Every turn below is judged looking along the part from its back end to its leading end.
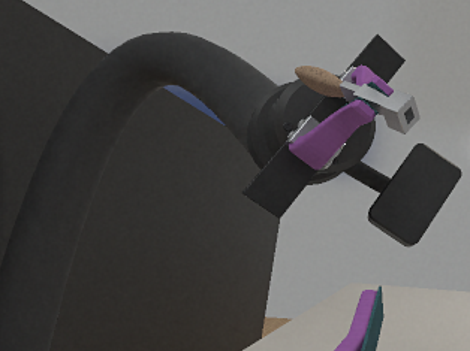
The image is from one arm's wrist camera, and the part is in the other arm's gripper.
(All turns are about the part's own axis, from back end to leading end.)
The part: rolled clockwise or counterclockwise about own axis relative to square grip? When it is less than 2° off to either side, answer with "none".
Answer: Counterclockwise
